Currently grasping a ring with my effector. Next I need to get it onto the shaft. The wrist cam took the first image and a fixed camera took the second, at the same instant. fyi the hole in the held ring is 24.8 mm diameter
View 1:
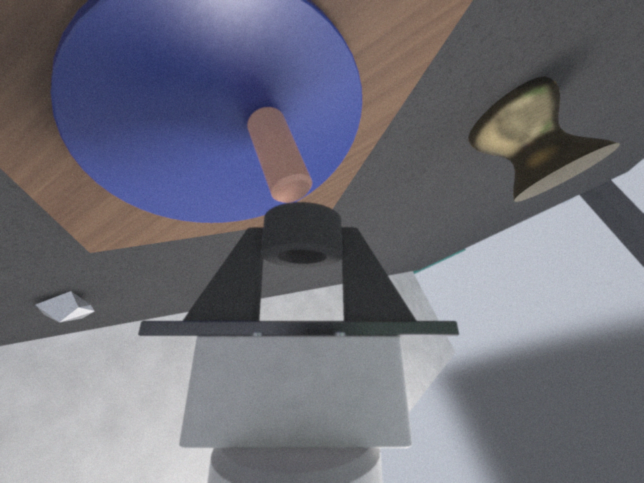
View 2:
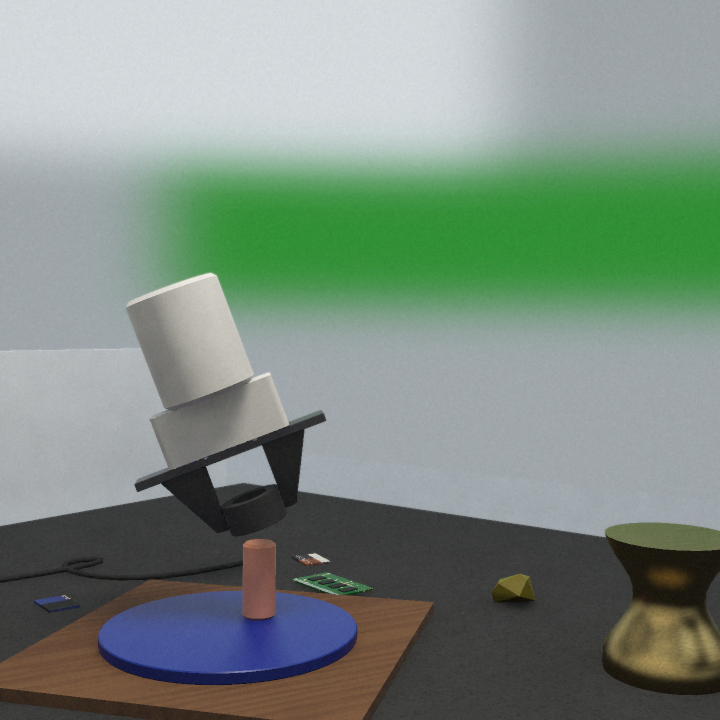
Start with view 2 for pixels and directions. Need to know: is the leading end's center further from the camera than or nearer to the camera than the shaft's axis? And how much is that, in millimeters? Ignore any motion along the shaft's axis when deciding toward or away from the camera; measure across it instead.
nearer, 7.3 mm
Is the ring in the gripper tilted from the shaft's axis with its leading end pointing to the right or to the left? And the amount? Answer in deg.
right, 20.6 degrees
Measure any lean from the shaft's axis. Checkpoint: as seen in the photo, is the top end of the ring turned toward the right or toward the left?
left
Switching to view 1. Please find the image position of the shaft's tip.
(293, 191)
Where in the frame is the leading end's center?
(303, 221)
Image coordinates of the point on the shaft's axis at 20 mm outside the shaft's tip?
(306, 224)
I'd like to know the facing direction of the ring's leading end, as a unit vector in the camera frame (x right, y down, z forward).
[0.00, -0.94, 0.35]
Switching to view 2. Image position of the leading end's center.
(259, 523)
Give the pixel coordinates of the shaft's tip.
(259, 542)
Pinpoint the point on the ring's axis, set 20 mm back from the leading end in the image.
(249, 496)
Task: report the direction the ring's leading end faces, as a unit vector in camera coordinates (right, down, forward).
[0.34, 0.94, 0.09]
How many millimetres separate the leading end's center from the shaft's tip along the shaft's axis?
14.1 mm
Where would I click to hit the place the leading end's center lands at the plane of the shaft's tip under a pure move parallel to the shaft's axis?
(259, 544)
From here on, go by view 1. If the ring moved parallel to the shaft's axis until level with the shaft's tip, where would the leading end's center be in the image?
(294, 199)
